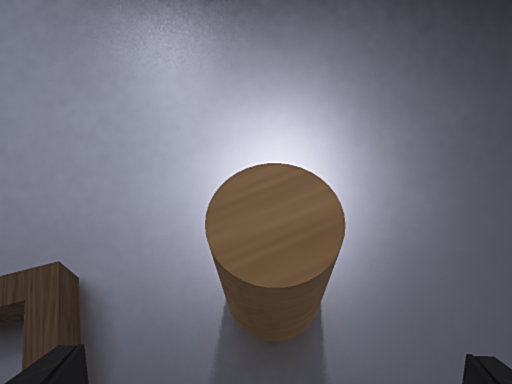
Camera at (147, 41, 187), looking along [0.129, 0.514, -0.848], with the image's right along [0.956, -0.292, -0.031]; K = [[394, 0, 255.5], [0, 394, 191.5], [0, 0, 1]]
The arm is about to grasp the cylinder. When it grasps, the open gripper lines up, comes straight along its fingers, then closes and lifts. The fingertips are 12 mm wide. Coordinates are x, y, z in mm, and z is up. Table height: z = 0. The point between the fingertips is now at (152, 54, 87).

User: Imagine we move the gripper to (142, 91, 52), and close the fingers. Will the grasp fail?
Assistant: Yes
